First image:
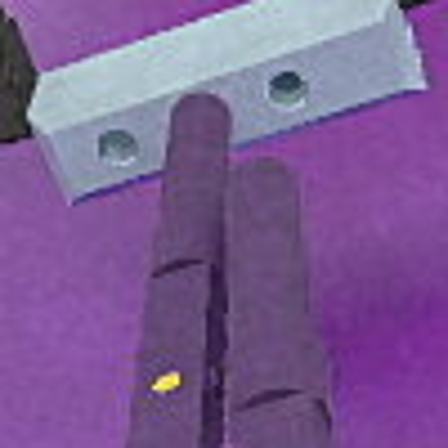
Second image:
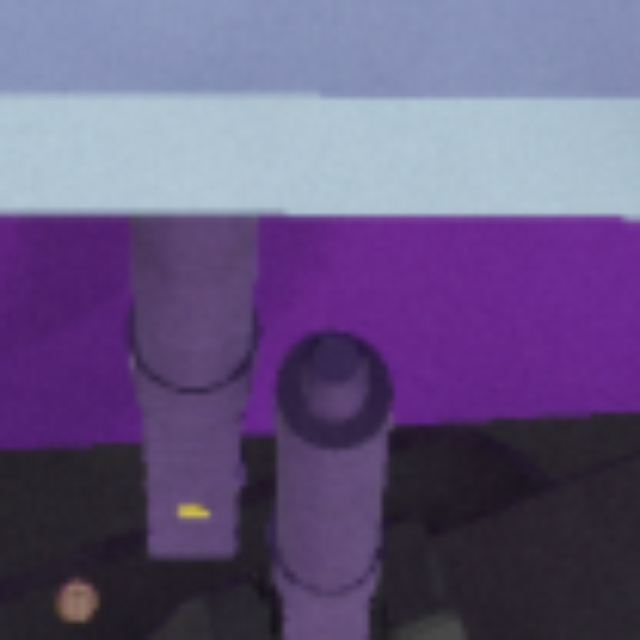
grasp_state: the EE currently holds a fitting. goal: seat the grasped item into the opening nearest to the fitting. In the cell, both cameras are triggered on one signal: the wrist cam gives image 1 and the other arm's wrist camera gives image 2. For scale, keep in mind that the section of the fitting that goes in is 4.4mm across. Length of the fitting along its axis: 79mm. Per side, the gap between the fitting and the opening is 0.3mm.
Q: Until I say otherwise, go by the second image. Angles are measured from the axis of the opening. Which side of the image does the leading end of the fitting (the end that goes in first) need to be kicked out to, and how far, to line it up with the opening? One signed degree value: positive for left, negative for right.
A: -2°
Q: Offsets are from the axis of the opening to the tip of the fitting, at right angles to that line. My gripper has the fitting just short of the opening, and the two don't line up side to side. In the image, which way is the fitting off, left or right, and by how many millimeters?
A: Left, 1 mm
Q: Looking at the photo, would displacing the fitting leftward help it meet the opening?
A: No
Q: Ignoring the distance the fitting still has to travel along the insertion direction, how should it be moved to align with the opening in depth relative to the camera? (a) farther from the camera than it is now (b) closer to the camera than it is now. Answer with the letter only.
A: a
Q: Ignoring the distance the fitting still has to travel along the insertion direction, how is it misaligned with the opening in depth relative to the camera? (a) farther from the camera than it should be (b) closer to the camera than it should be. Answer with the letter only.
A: b
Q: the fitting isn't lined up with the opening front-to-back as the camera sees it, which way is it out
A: forward, toward the camera
